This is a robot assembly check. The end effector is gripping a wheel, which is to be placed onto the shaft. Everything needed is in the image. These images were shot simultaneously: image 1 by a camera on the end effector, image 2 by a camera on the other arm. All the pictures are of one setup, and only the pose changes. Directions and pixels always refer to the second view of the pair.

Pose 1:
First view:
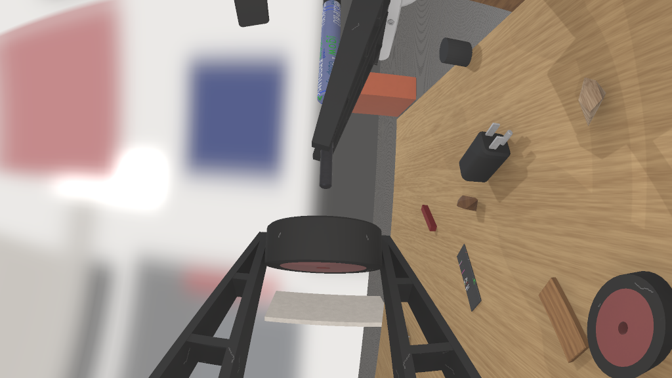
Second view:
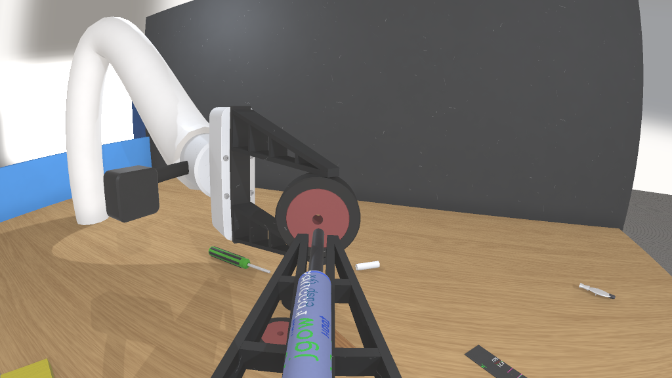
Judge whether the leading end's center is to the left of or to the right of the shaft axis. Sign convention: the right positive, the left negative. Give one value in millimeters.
-1.2
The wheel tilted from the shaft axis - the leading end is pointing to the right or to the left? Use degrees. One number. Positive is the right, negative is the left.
0
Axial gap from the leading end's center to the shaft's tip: 20.2 mm

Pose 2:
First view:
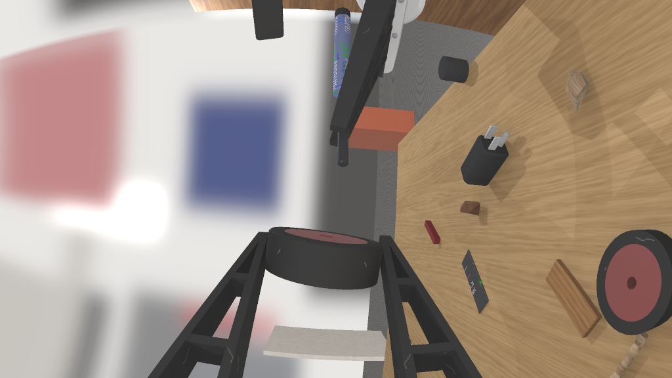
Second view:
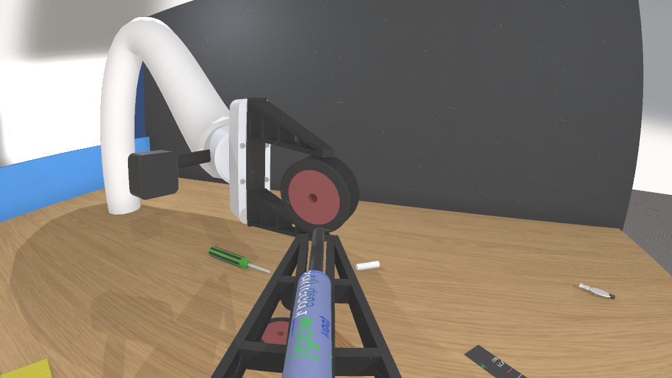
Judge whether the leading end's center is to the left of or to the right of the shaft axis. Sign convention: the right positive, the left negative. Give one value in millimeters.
-5.6
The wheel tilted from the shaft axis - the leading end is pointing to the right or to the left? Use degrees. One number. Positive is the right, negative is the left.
-24
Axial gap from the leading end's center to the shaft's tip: 38.5 mm

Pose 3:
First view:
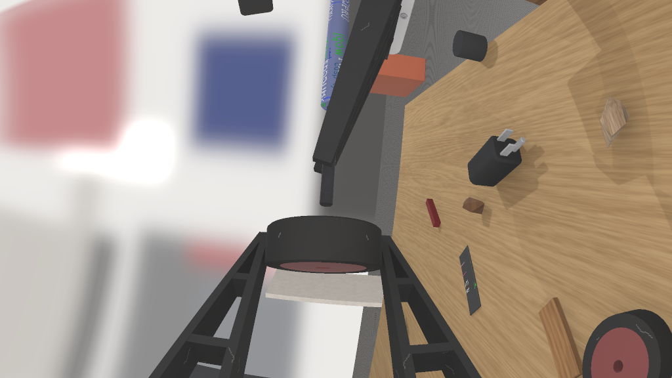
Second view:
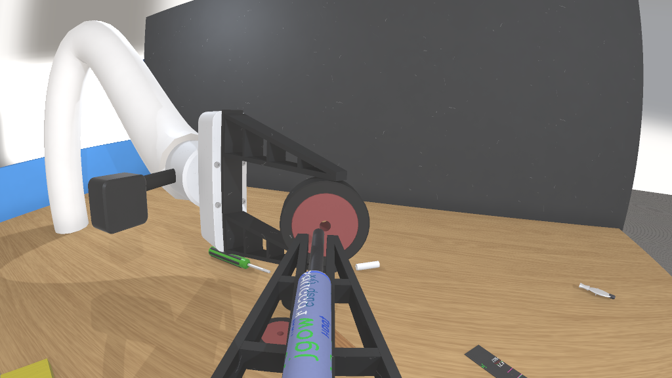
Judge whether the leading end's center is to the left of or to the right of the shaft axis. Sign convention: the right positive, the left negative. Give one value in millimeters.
3.1
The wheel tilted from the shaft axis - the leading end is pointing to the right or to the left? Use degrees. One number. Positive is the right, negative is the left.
4
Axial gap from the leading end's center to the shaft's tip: 10.2 mm

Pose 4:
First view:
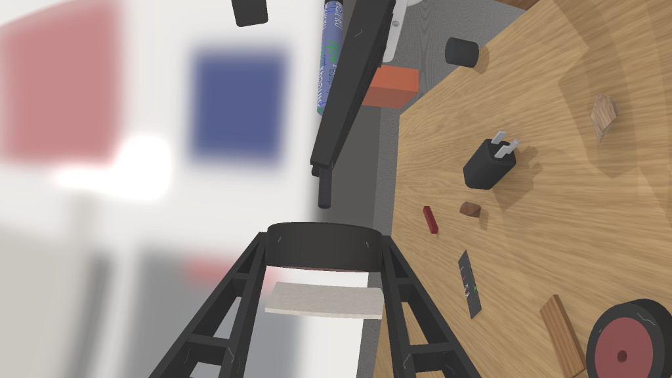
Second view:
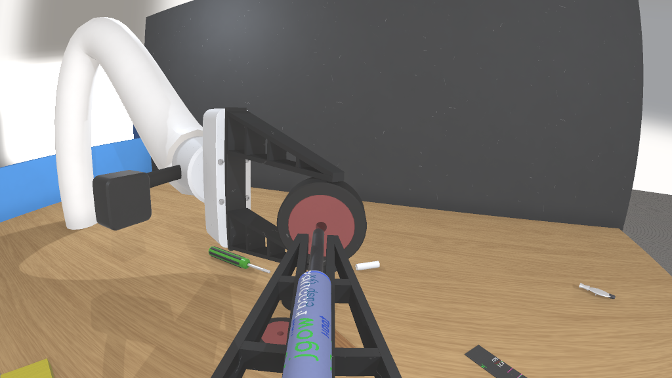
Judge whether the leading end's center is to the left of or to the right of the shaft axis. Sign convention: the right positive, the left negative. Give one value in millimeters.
1.0
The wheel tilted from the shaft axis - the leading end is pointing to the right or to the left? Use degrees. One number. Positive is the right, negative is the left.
-3
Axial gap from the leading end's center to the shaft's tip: 10.5 mm
